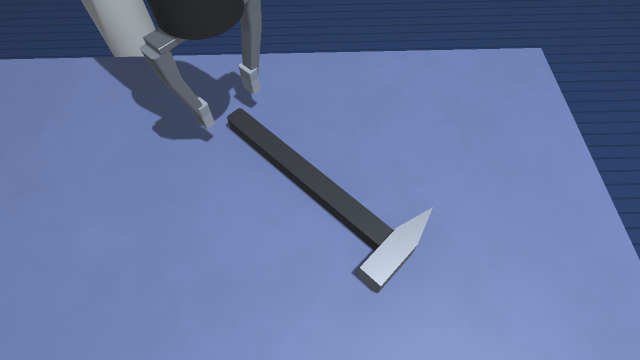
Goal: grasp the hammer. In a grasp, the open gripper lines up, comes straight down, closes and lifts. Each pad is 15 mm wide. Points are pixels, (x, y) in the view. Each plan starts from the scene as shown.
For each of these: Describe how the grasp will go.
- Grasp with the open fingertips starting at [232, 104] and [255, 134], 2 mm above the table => A finger hits the hammer on the way in.
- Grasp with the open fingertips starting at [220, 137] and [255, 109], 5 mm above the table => It swings in the fingers, since they grip too far from its center of mass.
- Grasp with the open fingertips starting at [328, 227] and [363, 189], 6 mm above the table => It's held firmly, and lifts cleanly.
